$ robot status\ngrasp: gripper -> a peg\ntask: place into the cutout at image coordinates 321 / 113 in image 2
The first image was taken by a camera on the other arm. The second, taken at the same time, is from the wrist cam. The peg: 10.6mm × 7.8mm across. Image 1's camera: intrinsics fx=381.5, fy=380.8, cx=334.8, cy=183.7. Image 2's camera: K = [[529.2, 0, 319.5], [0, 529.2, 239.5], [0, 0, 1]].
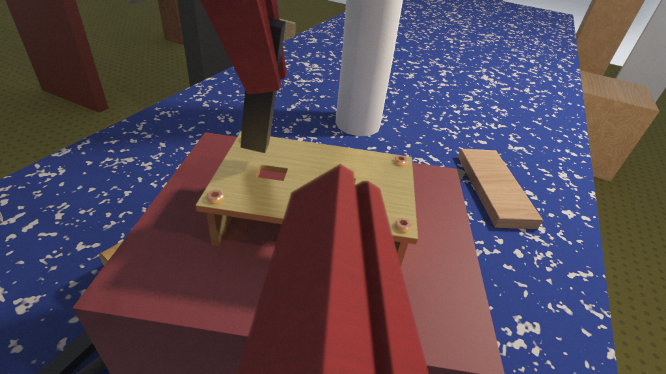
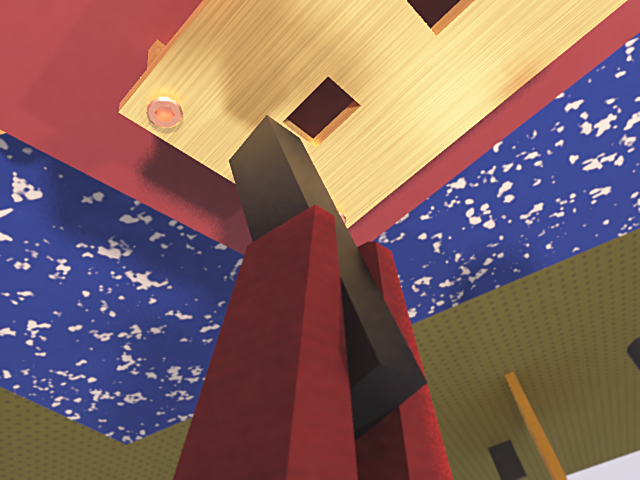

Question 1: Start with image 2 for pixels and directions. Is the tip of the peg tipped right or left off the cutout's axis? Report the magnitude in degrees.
left, 6°
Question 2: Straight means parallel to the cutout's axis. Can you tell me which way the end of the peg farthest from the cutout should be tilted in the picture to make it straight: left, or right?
Left
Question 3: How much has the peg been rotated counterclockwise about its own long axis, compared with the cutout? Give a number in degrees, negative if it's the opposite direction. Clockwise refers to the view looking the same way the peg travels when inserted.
2
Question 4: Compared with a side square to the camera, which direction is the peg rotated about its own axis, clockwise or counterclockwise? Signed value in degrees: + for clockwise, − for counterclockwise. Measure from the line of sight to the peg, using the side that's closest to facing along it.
-31
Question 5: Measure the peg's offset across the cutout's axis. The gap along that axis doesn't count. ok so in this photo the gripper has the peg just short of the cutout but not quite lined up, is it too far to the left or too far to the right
too far to the left
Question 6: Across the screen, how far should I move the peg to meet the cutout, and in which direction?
12 mm to the right
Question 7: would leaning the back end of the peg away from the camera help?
yes
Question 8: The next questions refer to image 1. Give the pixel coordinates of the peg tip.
(255, 145)
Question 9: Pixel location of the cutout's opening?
(272, 172)
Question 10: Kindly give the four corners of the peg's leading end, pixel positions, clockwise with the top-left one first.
(245, 137), (269, 143), (265, 153), (240, 147)
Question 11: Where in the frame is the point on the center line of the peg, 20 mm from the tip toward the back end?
(259, 104)
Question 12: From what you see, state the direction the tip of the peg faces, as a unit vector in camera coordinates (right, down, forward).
[-0.22, 0.75, 0.62]
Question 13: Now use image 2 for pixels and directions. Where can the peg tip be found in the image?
(264, 149)
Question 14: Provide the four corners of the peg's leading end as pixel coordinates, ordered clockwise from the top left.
(266, 114), (300, 138), (262, 181), (228, 160)
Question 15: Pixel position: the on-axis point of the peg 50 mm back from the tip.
(359, 382)
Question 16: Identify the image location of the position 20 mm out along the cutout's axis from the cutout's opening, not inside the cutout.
(345, 180)
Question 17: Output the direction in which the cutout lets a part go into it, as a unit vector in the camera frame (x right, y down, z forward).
[-0.19, -0.70, 0.69]
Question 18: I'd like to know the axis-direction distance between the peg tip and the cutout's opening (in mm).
8 mm
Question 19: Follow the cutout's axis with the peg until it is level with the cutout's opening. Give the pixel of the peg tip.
(259, 125)
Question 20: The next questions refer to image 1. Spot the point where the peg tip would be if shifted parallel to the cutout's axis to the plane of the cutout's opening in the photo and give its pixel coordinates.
(255, 159)
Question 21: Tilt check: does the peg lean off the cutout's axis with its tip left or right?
left
